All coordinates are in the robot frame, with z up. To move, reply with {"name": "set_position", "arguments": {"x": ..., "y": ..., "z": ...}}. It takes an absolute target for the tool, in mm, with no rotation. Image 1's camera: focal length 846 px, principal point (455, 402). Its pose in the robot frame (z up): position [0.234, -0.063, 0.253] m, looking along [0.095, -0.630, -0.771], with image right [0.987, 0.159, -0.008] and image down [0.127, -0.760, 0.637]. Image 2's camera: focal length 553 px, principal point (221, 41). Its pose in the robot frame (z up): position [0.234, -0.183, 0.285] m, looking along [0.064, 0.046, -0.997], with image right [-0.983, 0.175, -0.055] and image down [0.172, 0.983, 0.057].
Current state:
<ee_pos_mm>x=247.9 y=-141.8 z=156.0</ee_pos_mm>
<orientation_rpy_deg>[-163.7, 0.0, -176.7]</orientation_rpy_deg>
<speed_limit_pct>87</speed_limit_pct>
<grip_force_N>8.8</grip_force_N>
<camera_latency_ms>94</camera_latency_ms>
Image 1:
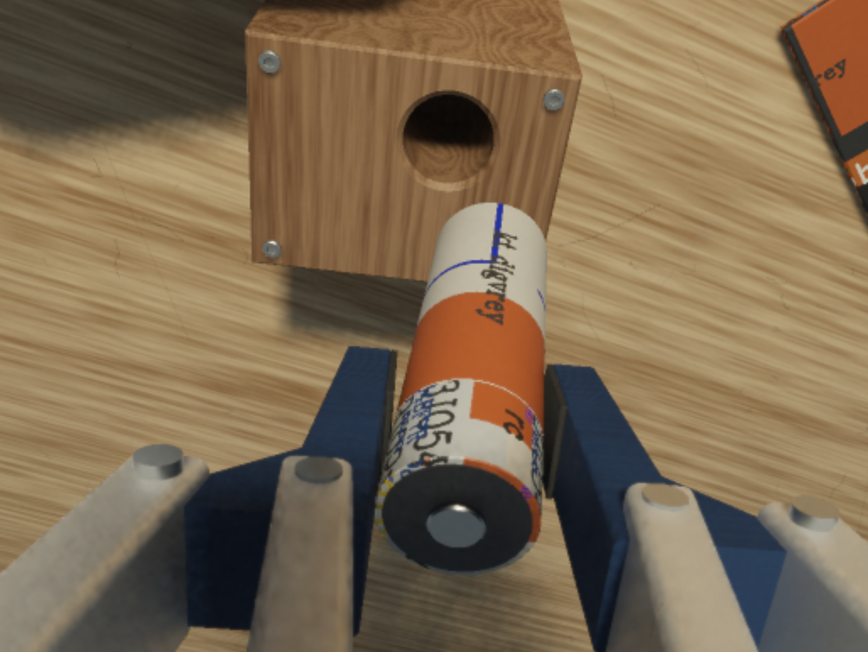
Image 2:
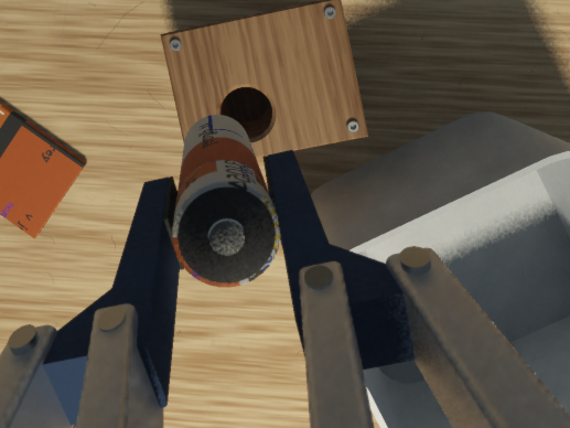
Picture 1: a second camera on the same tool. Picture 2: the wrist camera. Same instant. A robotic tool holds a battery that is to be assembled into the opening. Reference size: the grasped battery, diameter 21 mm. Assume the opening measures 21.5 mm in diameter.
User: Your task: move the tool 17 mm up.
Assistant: {"name": "set_position", "arguments": {"x": 247.9, "y": -141.8, "z": 173.0}}

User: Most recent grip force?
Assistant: 8.8 N
